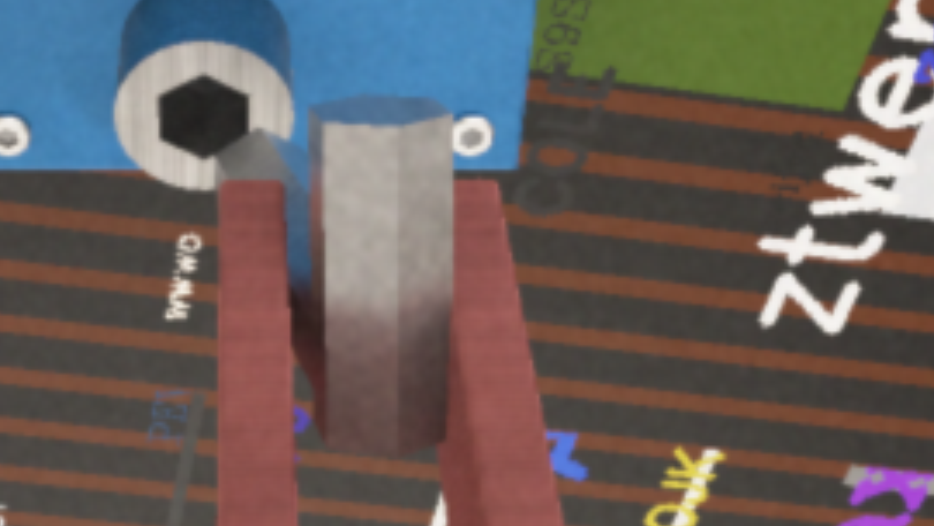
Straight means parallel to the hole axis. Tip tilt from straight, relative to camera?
22° away from the camera.

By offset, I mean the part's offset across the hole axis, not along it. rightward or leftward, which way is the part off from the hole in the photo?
rightward

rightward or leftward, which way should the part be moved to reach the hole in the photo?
leftward

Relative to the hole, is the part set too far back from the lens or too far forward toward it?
Too far forward toward the lens, 0.8 mm.

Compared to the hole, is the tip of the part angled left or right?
Left.

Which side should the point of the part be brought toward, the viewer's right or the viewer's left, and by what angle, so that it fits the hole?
The viewer's right, 9°

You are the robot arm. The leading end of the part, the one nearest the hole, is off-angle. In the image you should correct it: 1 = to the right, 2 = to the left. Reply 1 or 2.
1
